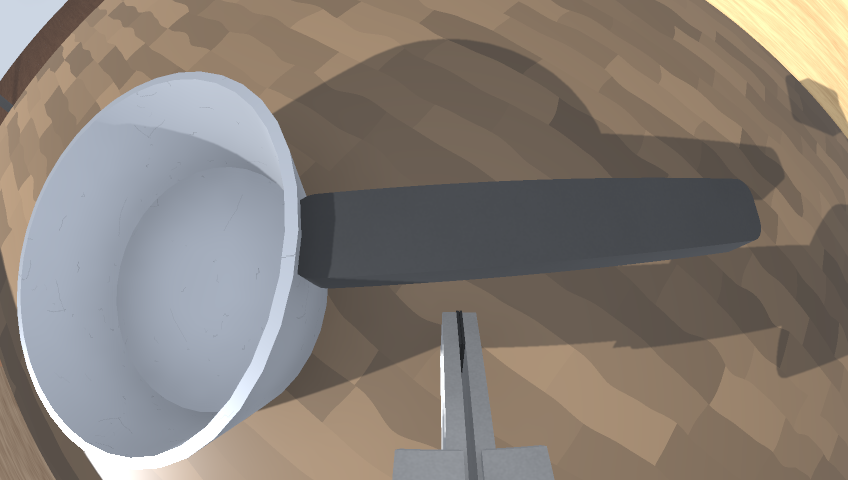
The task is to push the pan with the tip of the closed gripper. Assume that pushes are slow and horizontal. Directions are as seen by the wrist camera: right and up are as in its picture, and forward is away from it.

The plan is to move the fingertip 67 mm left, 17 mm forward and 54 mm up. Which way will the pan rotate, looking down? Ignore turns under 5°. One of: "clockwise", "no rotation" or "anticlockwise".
anticlockwise

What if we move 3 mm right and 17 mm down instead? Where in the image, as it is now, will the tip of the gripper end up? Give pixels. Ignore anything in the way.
(465, 381)

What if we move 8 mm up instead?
(457, 311)
